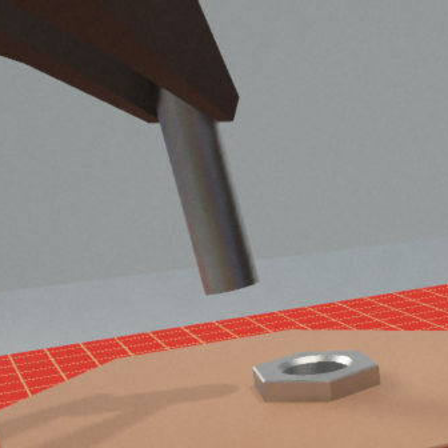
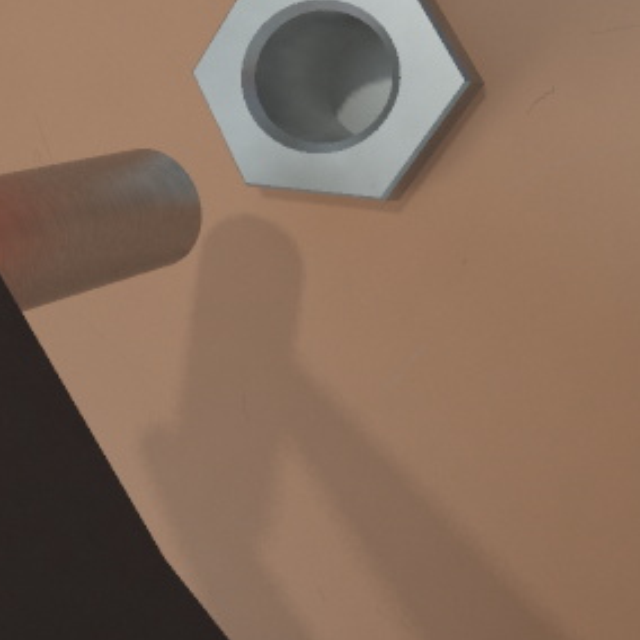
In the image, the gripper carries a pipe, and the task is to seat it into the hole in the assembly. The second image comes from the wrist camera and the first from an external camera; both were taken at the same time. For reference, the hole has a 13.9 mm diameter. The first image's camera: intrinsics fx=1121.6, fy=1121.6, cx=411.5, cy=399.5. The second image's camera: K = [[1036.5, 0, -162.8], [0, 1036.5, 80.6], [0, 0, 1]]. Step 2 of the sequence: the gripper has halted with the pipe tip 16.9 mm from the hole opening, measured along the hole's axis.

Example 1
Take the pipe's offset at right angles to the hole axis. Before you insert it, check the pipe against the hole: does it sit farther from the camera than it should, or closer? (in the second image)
Farther
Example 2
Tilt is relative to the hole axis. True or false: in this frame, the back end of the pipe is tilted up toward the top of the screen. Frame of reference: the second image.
False
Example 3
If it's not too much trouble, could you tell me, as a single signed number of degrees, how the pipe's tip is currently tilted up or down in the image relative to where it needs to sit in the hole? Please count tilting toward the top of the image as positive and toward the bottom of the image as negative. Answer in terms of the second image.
+6.7°
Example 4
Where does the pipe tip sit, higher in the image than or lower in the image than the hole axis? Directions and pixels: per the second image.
Lower
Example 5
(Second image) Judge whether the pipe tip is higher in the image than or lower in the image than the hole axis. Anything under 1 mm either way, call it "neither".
Lower
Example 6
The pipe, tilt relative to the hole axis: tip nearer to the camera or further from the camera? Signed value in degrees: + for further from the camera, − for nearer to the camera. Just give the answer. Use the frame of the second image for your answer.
-5.0
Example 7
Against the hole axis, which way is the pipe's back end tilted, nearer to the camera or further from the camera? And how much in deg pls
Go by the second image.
Further, 5.0°
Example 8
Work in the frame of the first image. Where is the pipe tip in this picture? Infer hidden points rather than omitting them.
[232, 287]
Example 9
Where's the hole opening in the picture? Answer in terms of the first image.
[314, 364]
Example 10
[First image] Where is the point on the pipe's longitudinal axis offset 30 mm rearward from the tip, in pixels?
[195, 145]
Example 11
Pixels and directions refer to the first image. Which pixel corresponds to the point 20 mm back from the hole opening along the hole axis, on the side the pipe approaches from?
[304, 271]
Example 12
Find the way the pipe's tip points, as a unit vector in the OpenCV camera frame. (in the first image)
[0.21, 0.95, 0.24]
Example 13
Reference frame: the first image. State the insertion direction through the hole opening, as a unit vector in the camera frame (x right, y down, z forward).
[0.08, 0.96, 0.28]
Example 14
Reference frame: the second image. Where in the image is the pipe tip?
[147, 207]
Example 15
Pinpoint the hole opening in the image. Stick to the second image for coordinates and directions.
[316, 76]
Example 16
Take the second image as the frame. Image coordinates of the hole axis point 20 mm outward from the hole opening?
[227, 64]
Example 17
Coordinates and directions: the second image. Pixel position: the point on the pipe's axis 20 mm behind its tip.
[11, 241]
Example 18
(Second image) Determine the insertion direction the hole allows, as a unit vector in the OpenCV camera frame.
[0.72, 0.05, 0.69]
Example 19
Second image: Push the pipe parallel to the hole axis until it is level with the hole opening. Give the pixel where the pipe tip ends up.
[227, 202]
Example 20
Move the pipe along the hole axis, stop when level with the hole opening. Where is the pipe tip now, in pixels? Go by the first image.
[241, 365]
